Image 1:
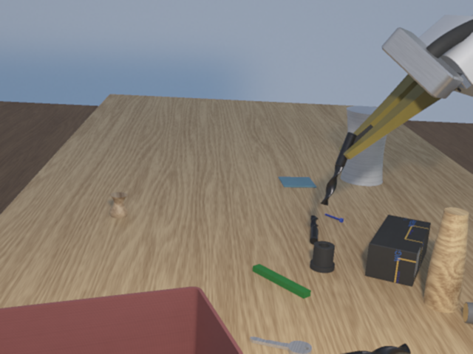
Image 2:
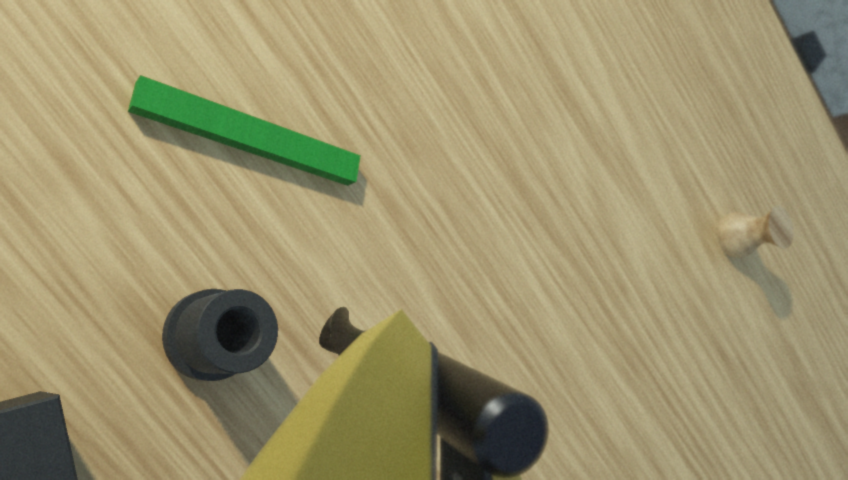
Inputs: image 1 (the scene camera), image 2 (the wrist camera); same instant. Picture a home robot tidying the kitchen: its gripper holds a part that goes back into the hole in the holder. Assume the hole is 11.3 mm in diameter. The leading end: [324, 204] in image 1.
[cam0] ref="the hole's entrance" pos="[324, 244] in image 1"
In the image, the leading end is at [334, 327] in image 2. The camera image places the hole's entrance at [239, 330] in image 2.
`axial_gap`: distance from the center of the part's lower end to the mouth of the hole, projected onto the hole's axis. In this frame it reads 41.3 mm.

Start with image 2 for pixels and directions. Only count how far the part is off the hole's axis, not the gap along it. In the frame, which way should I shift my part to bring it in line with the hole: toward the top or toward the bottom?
top
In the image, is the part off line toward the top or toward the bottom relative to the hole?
Toward the bottom
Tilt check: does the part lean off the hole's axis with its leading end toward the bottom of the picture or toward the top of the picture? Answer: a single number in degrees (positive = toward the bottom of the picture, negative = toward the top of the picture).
-11
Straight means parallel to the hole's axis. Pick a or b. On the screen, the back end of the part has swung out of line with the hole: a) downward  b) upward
a
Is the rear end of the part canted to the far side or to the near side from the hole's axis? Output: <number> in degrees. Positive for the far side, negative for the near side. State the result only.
-12
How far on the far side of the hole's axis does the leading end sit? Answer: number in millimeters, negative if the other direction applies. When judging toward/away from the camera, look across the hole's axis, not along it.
5.5
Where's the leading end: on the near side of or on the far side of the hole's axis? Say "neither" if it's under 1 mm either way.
far side
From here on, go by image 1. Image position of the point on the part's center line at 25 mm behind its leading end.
[333, 181]
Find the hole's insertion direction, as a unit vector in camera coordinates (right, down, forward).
[-0.06, 0.95, 0.29]
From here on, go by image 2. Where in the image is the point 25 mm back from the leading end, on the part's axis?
[372, 350]
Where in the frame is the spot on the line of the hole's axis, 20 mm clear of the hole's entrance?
[269, 326]
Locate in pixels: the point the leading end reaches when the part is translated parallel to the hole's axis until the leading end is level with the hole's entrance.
[261, 336]
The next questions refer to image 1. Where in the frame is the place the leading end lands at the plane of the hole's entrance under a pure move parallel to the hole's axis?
[320, 242]
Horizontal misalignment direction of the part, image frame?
left
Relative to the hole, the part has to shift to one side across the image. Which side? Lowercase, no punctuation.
right
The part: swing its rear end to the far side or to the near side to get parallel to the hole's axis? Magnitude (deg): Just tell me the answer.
6° to the near side
